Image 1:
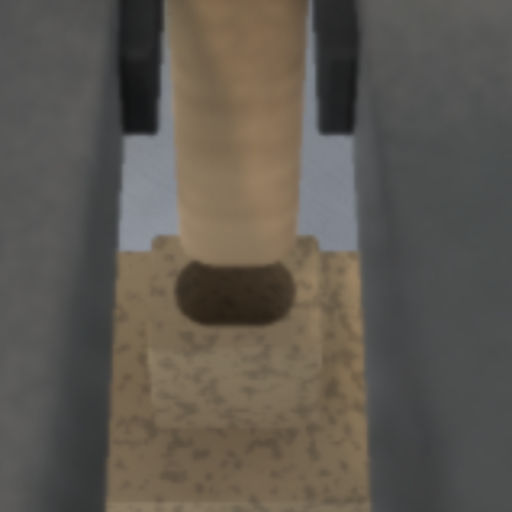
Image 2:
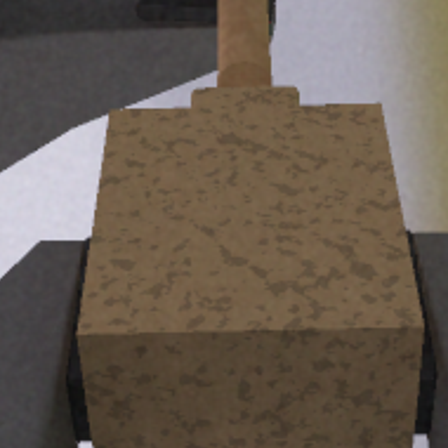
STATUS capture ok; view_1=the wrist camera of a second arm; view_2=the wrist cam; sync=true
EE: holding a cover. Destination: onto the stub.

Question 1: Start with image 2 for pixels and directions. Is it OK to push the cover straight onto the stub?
Yes. It's lined up and straight, so push it straight on.
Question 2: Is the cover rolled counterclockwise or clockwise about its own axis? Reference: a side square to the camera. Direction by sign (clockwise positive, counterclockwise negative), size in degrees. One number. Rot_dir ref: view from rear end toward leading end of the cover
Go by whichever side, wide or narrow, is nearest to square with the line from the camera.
0
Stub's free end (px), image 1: [238, 232]
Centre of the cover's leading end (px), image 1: [235, 290]
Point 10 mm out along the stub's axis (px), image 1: [238, 295]
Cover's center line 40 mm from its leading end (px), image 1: [236, 491]
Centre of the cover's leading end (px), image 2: [246, 145]
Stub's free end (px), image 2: [245, 99]
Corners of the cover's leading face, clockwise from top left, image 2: [190, 86], [298, 84], [297, 200], [197, 202]
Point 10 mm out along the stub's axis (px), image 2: [246, 148]
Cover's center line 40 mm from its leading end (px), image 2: [252, 415]
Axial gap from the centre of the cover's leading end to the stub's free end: 9.1 mm
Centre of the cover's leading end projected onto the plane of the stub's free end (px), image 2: [245, 101]
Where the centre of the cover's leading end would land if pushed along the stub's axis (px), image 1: [235, 232]
